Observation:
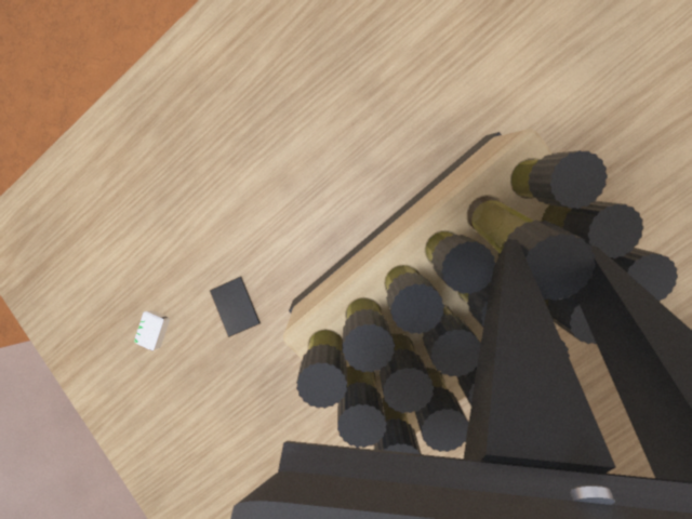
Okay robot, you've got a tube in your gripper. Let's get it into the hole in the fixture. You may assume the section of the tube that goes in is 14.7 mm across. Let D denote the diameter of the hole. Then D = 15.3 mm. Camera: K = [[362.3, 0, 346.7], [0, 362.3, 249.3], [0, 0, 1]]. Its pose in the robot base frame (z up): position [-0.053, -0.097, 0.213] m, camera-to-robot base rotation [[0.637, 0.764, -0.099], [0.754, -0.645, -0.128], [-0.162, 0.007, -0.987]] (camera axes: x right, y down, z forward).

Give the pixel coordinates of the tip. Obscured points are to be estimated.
(489, 217)
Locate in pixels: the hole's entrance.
(486, 214)
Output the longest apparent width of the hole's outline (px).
38
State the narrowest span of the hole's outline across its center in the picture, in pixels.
35
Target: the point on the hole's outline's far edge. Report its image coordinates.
(503, 219)
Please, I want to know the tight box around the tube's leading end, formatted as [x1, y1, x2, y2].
[473, 201, 506, 233]
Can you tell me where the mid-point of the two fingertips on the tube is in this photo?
(542, 255)
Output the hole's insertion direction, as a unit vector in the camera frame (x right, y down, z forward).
[-0.01, -0.21, 0.98]
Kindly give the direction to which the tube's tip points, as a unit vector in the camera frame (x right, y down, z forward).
[0.06, -0.32, 0.95]
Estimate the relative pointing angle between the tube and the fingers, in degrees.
25
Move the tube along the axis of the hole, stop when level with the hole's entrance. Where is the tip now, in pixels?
(486, 216)
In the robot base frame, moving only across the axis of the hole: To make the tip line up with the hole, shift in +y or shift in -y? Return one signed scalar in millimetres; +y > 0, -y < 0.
0.5
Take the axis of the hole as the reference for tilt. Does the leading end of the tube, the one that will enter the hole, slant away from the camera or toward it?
away
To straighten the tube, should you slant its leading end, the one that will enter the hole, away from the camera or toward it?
toward
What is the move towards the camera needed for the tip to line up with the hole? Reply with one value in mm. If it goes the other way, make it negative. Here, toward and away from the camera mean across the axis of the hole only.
0.3
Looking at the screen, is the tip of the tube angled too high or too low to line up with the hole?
Too high
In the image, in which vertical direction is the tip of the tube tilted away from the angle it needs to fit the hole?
Up
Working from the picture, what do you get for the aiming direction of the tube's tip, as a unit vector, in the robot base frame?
[-0.30, 0.13, -0.95]
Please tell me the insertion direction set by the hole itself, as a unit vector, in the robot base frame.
[-0.26, 0.00, -0.97]
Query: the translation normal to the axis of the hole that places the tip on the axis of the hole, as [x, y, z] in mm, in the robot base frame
[-0.7, 0.5, 0.2]
